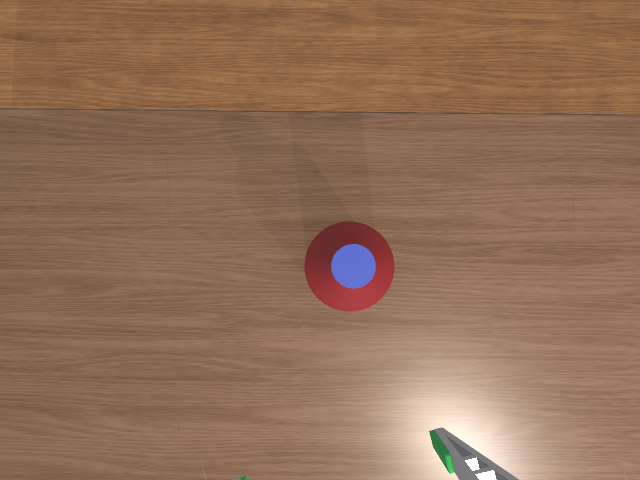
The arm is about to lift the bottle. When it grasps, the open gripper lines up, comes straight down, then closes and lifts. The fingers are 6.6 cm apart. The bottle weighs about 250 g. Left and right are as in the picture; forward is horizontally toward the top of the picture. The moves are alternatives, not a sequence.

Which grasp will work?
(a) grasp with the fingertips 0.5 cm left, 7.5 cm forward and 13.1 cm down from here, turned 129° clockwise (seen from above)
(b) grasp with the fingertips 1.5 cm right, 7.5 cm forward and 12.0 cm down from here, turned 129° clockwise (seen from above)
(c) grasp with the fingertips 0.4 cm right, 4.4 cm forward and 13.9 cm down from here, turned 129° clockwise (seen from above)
(b)

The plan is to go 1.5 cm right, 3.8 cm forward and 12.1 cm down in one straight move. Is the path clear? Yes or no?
Yes

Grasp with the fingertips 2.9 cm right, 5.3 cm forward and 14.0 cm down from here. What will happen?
It slips out of the fingers as they lift.

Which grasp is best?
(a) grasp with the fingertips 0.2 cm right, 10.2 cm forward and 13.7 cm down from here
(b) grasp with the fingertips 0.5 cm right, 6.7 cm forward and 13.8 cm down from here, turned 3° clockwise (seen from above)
(b)

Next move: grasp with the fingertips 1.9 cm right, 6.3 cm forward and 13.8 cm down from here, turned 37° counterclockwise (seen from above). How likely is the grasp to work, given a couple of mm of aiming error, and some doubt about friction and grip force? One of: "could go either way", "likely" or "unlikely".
could go either way
